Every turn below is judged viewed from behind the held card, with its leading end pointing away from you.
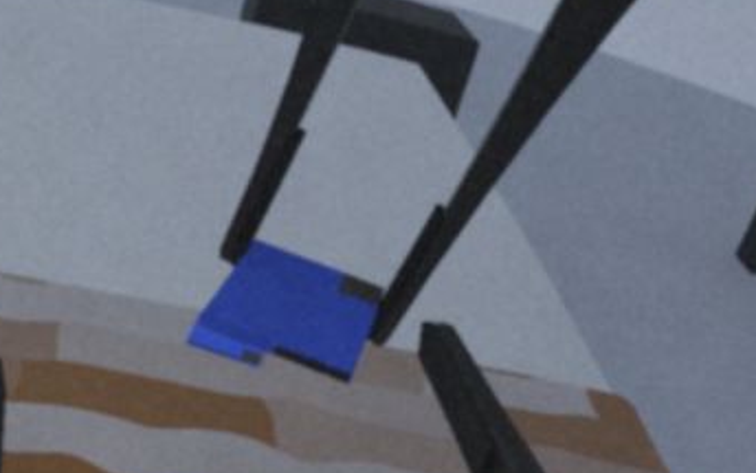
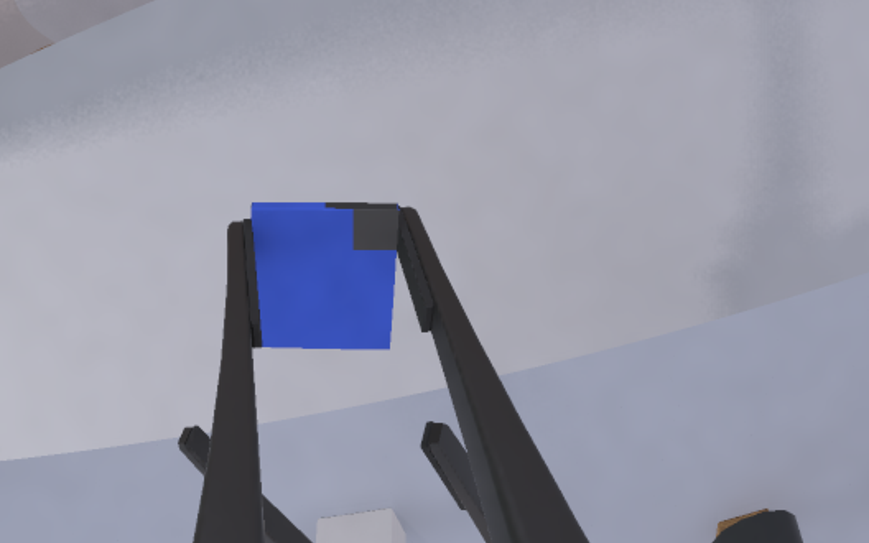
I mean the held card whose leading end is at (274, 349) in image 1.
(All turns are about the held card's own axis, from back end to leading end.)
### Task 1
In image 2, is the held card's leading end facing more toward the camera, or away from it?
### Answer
Away
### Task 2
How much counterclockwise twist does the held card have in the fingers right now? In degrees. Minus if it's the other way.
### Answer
-9
